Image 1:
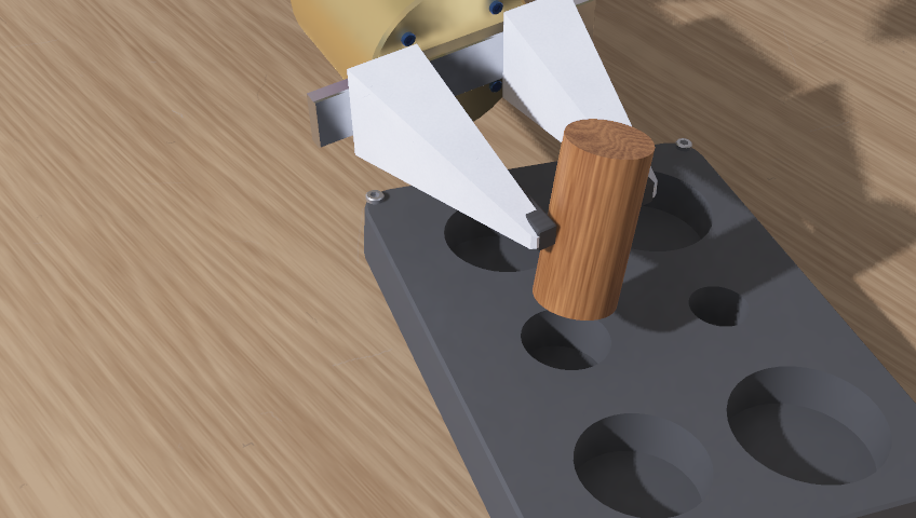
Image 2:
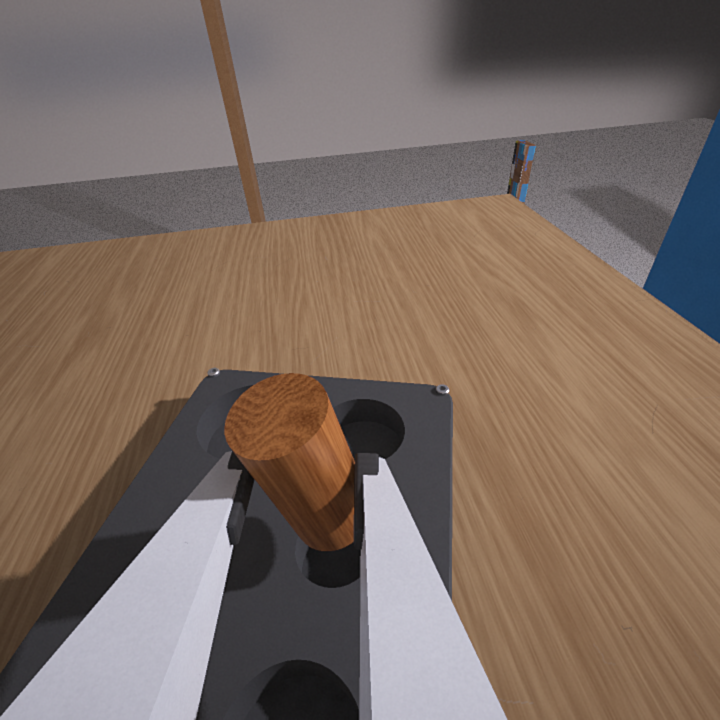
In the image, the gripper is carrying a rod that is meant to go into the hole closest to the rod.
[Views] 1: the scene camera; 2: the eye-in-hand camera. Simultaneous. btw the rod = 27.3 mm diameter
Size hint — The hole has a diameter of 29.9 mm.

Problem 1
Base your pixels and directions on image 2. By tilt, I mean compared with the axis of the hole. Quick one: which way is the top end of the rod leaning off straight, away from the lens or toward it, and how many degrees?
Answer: Toward the lens, 3°
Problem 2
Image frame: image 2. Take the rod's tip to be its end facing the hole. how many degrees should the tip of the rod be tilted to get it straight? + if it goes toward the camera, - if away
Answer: +3°
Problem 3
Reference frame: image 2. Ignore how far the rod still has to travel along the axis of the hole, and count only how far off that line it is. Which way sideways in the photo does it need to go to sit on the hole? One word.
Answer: left
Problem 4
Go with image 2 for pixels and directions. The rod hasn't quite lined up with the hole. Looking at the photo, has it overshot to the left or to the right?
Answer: It has overshot to the right.
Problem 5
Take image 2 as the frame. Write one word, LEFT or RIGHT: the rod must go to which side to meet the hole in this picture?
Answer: LEFT
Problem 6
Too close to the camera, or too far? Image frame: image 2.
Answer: Too far.
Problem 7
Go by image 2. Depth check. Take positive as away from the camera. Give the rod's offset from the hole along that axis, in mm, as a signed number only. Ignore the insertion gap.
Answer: +2.1
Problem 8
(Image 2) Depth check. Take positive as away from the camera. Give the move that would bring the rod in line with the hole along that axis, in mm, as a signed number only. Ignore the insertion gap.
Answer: -2.1
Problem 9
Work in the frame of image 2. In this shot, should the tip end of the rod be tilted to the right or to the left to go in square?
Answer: It should be tilted to the left.
